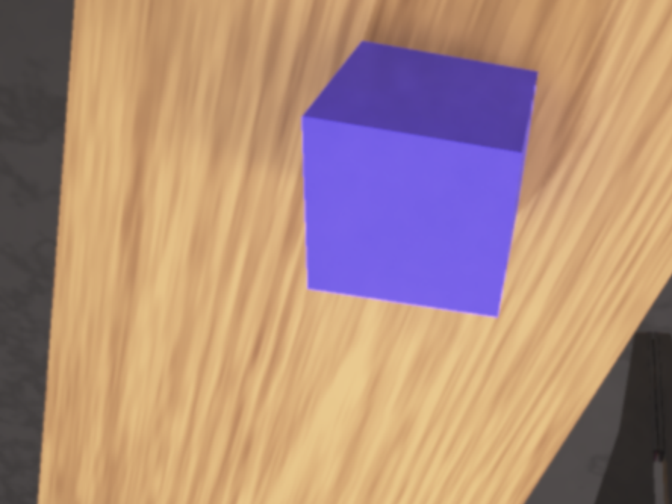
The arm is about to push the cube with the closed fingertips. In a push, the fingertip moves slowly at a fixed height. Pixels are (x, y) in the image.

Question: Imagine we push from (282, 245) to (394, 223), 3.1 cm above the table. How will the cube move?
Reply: It slides, and turns counterclockwise by about 15° (seen from above).
